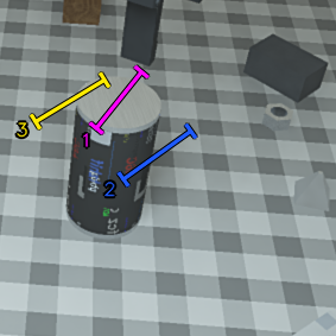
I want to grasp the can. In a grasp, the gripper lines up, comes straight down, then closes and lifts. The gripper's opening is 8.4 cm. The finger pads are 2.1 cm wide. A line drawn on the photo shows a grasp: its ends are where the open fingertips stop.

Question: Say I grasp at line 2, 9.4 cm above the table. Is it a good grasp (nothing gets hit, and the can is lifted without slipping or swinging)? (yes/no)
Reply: no
